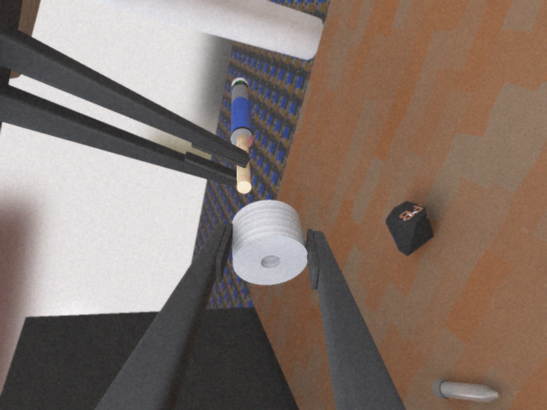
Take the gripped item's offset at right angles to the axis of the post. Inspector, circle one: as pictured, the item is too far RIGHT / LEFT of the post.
Right
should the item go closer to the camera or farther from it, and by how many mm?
farther from the camera, 1.8 mm
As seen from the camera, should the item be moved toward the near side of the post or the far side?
far
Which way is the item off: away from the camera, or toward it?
toward
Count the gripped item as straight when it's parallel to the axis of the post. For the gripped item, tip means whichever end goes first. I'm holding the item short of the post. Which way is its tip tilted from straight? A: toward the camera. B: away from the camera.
A
